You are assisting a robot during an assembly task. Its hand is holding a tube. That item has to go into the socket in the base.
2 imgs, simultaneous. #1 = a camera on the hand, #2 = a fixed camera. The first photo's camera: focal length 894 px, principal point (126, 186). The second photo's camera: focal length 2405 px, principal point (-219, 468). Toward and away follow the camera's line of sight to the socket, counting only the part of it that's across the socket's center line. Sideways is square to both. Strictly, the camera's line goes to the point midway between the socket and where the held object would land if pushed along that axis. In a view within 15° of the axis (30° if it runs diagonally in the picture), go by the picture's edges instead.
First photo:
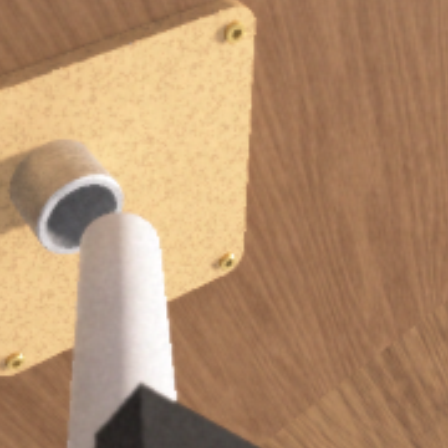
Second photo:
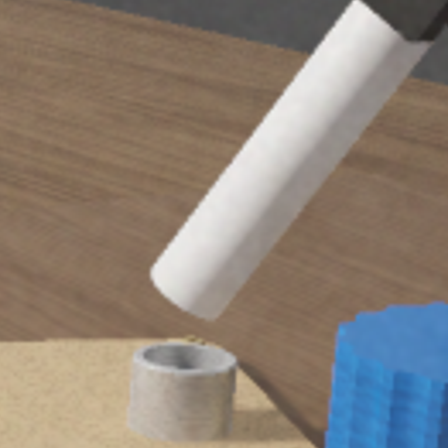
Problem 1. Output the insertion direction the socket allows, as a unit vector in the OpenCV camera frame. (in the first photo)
[-0.49, -0.57, 0.66]
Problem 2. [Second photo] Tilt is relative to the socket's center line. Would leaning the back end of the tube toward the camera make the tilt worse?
Yes
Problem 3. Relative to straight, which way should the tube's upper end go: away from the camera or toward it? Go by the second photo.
Its upper end should go away from the camera.
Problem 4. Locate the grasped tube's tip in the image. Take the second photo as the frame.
(185, 292)
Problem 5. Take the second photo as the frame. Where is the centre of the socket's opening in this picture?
(185, 357)
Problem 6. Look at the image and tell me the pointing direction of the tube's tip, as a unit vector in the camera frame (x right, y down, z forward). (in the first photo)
[-0.02, -0.42, 0.91]
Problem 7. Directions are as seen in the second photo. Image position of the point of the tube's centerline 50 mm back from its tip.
(358, 67)
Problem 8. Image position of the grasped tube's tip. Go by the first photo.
(119, 247)
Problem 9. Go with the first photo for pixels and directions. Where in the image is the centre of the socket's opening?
(81, 217)
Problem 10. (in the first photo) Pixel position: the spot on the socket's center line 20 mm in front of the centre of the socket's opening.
(133, 284)
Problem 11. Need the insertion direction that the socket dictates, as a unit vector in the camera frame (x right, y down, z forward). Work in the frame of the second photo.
[-0.02, 0.94, 0.34]
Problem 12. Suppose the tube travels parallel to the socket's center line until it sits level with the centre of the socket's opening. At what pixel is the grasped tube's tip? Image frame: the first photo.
(87, 207)
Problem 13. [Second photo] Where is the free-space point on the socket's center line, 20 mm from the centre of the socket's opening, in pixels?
(193, 248)
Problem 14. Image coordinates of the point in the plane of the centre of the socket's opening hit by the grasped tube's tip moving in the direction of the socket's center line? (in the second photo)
(180, 360)
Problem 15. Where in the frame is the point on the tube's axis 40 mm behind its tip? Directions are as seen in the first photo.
(122, 386)
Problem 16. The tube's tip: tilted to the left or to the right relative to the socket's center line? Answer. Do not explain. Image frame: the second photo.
left
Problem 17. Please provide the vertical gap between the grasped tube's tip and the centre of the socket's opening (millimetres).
12.6 mm
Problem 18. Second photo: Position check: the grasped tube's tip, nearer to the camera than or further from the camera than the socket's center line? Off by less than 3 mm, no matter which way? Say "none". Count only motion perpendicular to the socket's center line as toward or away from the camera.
none
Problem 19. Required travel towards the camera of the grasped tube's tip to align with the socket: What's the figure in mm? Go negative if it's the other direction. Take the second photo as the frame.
-2.2
